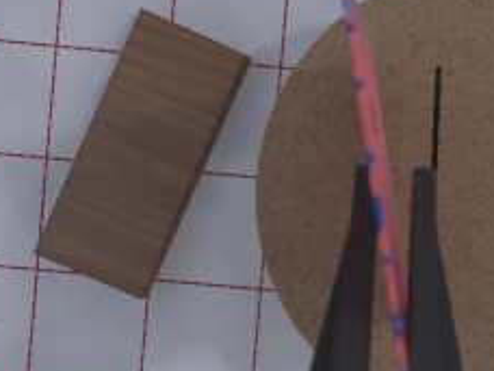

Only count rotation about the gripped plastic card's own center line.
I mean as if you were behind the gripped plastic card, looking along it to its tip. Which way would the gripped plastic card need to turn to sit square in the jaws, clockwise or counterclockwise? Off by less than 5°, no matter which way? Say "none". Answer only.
clockwise
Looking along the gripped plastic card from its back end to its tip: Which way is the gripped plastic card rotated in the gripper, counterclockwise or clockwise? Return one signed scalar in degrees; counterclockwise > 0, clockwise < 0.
11
